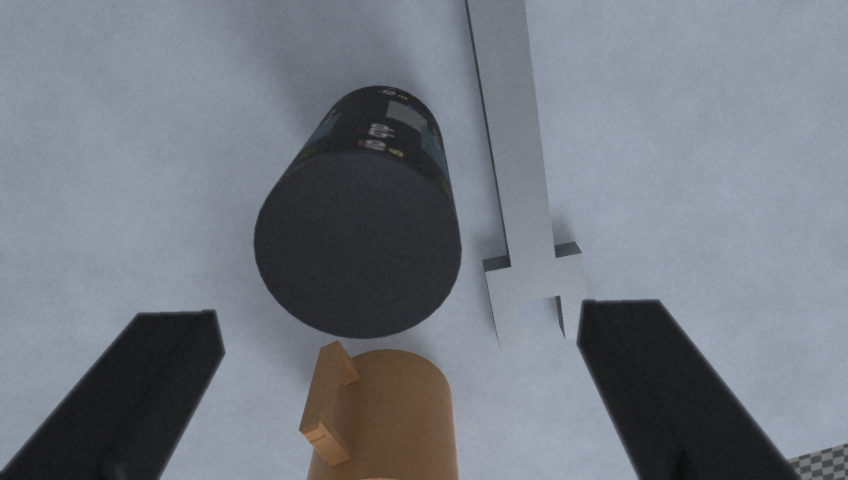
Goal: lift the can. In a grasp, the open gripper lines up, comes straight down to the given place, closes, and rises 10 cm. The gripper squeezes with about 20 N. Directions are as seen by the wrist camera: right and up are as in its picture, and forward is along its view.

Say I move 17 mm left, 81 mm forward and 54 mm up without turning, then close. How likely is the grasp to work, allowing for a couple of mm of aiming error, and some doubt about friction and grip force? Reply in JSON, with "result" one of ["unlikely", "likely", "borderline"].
{"result": "unlikely"}

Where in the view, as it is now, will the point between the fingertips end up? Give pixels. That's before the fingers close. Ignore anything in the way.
(360, 126)

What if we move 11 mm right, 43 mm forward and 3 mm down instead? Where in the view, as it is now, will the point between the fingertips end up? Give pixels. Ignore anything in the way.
(449, 310)

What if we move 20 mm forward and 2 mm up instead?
(406, 300)

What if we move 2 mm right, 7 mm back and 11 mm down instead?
(411, 396)

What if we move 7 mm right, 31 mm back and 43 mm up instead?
(444, 16)
